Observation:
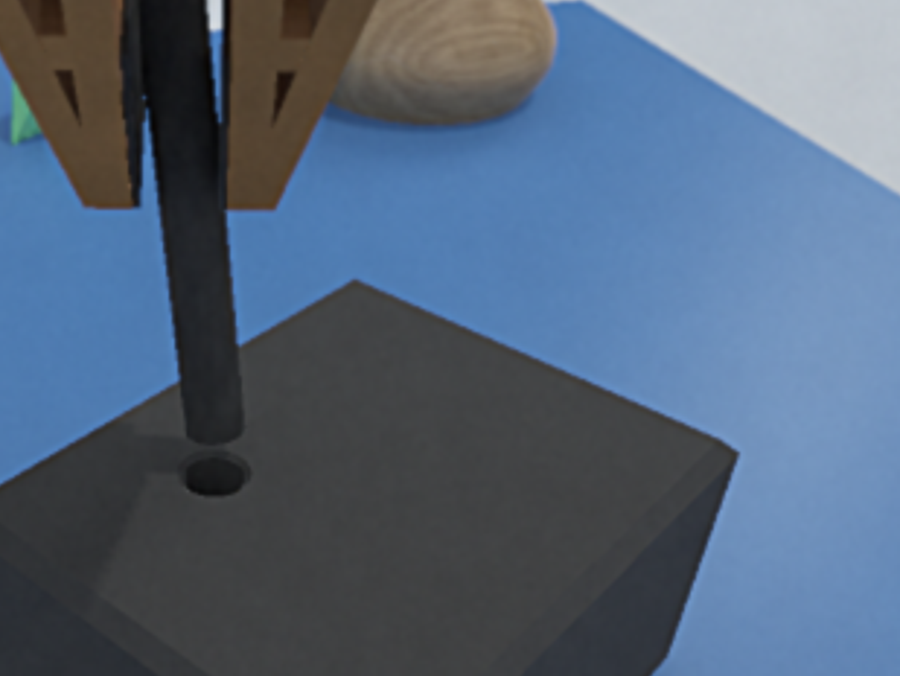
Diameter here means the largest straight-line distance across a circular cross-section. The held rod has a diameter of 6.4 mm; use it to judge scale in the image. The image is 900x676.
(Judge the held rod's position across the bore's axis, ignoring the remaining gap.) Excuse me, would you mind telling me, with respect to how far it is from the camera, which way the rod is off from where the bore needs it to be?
Too far from the camera
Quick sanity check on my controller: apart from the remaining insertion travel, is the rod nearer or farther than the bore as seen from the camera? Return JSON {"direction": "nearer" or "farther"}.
{"direction": "farther"}
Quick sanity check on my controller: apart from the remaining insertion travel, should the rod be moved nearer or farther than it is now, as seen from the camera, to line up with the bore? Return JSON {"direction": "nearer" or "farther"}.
{"direction": "nearer"}
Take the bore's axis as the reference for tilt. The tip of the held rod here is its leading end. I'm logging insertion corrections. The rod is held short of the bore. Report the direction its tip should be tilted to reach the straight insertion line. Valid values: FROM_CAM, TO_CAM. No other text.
FROM_CAM
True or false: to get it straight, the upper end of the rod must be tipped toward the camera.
True
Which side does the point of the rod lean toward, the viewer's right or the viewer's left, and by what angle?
The viewer's right, 6°
